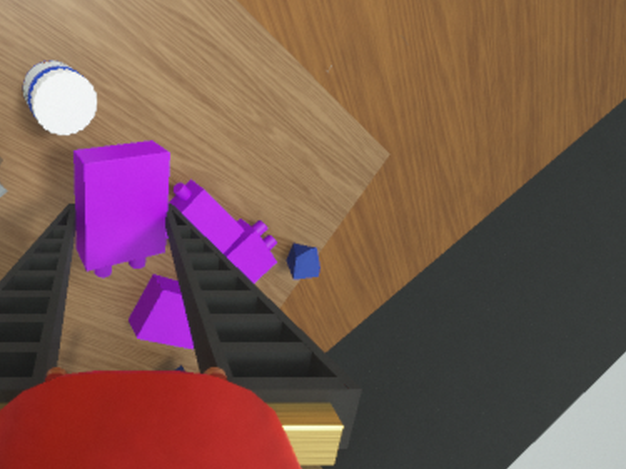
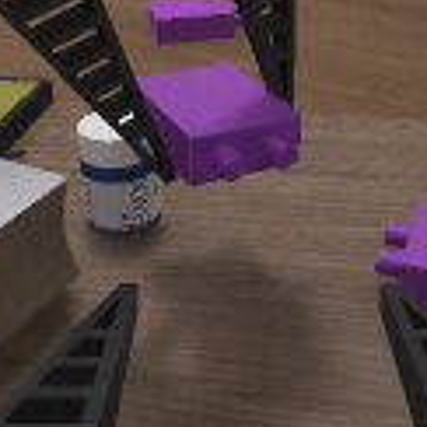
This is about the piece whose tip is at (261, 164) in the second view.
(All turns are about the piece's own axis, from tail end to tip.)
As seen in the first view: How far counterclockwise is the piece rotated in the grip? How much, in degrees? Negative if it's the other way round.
20

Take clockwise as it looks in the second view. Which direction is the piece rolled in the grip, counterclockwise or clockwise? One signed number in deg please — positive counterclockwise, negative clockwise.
-20

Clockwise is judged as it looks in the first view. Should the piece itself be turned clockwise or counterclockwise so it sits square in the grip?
clockwise
